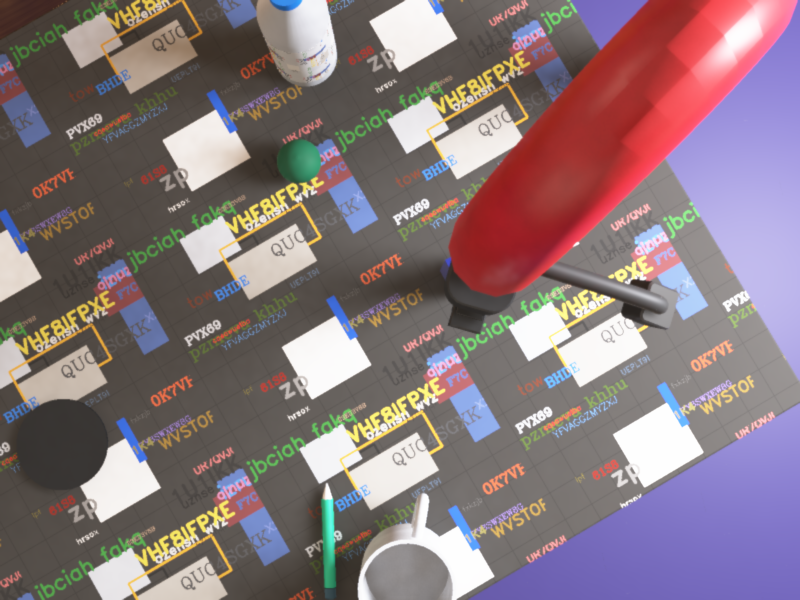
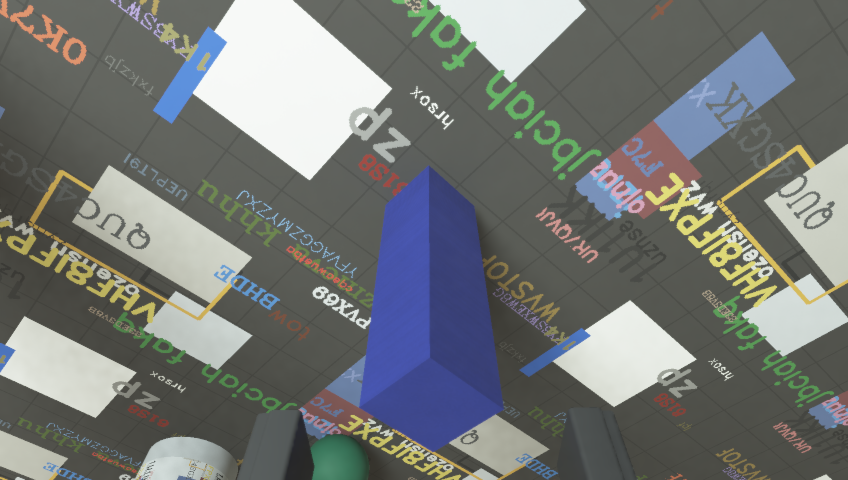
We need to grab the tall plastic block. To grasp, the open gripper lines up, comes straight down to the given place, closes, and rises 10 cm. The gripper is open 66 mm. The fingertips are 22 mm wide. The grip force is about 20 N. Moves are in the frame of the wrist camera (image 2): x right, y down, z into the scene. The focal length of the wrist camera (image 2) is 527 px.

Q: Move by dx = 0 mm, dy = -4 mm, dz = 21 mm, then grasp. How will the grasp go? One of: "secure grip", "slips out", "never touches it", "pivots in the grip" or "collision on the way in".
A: secure grip

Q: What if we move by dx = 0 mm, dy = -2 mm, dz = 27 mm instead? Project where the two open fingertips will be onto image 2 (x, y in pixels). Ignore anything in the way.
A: (327, 402) and (539, 400)

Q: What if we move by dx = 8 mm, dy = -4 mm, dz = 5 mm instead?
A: (343, 417) and (586, 415)
